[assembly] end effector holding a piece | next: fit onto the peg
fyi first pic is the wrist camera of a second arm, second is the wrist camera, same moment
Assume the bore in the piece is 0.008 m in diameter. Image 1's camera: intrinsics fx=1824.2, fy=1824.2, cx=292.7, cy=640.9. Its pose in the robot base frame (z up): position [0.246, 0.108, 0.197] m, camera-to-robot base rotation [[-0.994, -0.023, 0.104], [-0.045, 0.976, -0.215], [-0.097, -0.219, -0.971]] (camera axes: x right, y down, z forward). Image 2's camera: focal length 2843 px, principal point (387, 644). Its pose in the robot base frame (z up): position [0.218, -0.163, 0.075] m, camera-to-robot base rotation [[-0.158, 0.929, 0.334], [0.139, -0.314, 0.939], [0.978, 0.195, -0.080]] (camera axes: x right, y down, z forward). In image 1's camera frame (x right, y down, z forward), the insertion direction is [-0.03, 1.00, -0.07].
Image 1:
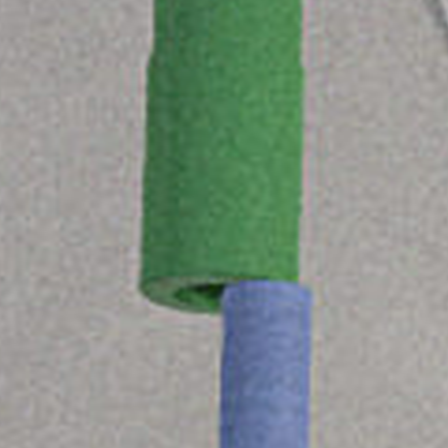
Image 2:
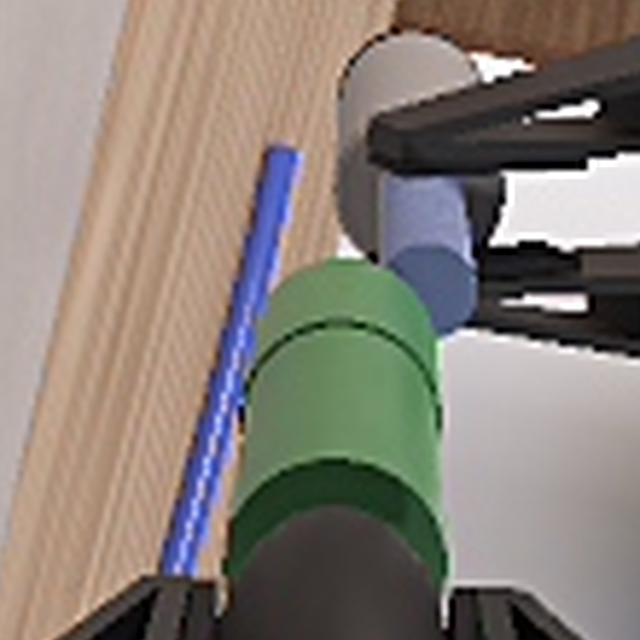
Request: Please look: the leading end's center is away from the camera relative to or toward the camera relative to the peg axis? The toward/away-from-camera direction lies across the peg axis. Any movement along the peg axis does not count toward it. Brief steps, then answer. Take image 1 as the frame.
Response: Image 1: leading end at (218, 296), peg at (268, 292)
Image 2: leading end at (343, 348), peg at (427, 291)
Let g be the gap along the axis, d the offset away from image 1's camera, and s the offset to the right in image 1
s ≈ -4.2 mm
In image 1 it looks -0.4 mm out along the axis: 0.97 g - 0.26 d = -0.4
In image 2 it looks -6.7 mm across the axis (right is positive): -0.99 d + 0.11 s = -6.7
Solving: g = 1.3 mm, d = 6.3 mm
Answer: away
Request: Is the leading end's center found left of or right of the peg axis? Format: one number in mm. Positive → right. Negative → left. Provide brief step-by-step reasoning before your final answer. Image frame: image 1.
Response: Leading end at (218, 296), peg at (268, 292)
Gap along the axis ≈ 1.2 mm
Pushed straight on, it lands at (218, 309)
Its miss has a component of 49.3 px left
Scale that way ≈ 11.73 px/mm
Offset = 49.3 / 11.73 = 4.2 mm
Answer: -4.2
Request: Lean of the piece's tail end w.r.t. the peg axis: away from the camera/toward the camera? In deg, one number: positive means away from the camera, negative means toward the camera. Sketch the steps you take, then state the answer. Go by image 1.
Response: Leading end at (218, 296)
20 mm back along its center line: (226, 72)
If it were straight, that would be at (226, 72)
The difference has a component of 0.0 px toward the camera
At about 4.33 px/mm, that's 0.0 / 4.33 = 0.0 mm
Its tail end leans asin(0.0 / 20) = 0° that way
Answer: 0
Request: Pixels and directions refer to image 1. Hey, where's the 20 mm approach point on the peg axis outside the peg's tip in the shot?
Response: (275, 59)
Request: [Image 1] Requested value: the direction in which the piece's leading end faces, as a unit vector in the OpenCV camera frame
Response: [-0.03, 1.00, -0.07]
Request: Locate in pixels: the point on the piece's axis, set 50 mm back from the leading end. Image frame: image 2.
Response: (335, 555)
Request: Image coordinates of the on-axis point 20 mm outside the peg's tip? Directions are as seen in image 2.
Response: (433, 357)
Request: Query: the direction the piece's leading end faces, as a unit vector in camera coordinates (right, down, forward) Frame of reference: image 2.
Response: [-0.01, -0.34, 0.94]
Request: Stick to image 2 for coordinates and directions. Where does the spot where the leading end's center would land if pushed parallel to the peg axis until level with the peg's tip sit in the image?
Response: (343, 345)
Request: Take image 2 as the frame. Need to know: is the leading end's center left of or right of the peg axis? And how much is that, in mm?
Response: left, 6.4 mm
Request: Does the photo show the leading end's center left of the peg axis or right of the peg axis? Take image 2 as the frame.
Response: left
